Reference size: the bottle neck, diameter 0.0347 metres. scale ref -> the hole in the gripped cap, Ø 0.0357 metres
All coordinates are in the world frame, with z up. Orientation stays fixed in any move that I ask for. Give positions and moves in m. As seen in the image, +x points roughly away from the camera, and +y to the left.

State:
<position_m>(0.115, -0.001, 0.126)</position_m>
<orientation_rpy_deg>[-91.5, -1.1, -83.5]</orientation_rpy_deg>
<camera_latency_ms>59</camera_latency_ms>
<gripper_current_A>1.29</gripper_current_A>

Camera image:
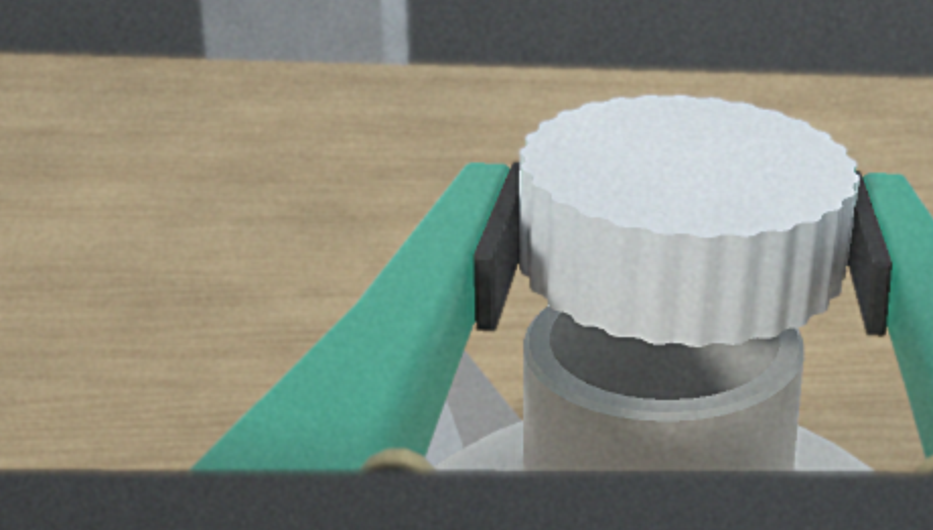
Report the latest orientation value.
[-91.5, -1.1, -83.5]
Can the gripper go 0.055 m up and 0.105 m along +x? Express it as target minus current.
(0.105, 0.000, 0.055)
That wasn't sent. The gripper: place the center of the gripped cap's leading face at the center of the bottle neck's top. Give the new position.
(0.110, 0.000, 0.117)
